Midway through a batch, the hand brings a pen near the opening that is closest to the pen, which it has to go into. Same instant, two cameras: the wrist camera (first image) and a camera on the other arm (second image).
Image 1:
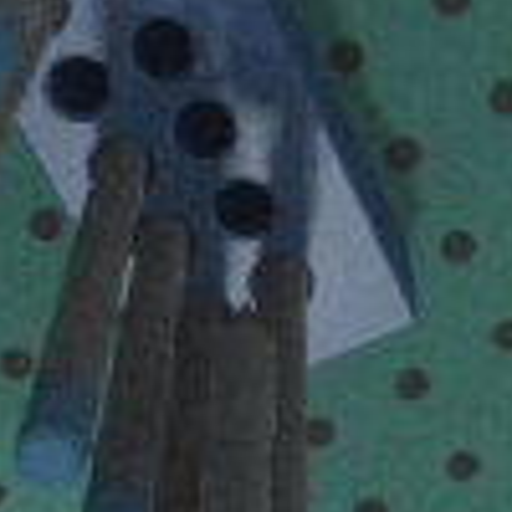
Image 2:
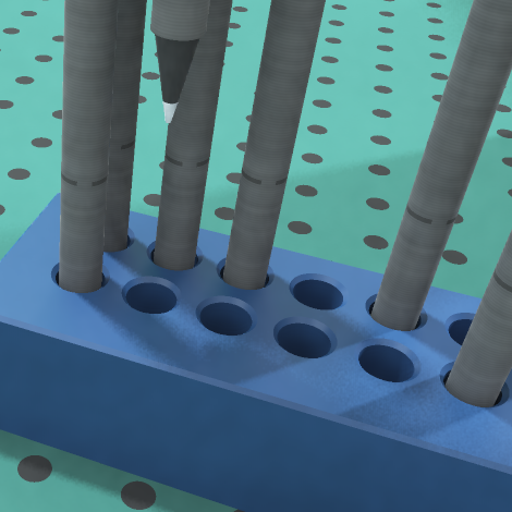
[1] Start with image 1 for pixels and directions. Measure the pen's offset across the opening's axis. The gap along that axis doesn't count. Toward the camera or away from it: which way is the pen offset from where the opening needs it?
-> Toward
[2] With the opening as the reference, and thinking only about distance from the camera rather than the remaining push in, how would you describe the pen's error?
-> Closer to the camera than the target
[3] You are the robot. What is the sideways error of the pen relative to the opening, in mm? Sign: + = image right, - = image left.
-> +1 mm
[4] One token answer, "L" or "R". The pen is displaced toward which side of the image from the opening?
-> R
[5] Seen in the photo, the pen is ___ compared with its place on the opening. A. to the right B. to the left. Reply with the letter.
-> A
